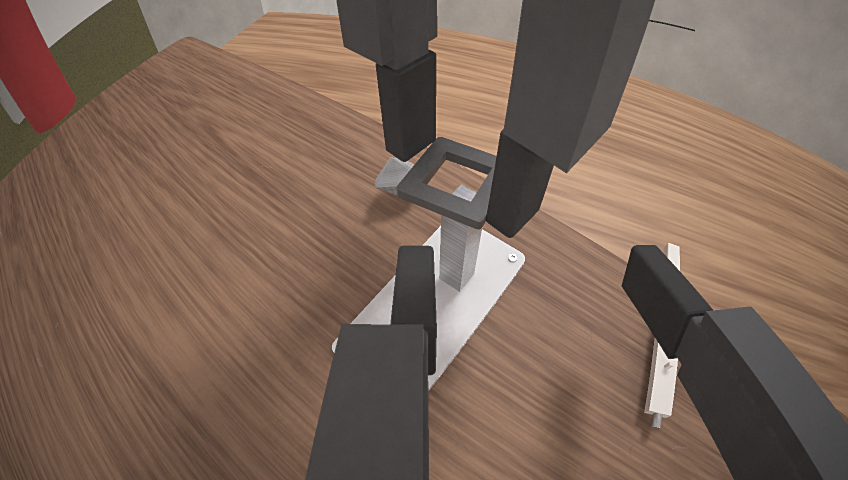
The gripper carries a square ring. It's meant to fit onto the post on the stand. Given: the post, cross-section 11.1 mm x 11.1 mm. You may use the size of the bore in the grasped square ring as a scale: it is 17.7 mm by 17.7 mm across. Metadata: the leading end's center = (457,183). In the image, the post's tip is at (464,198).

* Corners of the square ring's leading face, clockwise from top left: (438,144), (514,171), (480,231), (395,197)
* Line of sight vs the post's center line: 40°
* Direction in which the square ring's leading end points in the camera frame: [0.02, 0.60, 0.80]
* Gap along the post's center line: 0.9 mm
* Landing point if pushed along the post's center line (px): (457,185)
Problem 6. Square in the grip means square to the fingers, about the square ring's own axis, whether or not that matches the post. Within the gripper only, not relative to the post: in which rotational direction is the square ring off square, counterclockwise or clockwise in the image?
Counterclockwise
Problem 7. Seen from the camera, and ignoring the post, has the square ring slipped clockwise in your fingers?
No
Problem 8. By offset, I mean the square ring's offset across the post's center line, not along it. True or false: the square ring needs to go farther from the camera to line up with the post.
False
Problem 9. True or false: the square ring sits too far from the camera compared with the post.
True
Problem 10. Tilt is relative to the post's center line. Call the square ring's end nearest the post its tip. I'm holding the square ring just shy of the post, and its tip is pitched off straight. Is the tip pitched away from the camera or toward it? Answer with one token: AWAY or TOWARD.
TOWARD
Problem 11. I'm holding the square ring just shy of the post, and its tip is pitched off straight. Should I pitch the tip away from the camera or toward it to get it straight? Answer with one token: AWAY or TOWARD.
AWAY
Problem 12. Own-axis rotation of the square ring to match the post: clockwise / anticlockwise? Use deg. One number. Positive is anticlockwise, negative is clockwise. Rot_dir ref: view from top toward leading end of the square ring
-9
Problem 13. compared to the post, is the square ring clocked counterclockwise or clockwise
counterclockwise
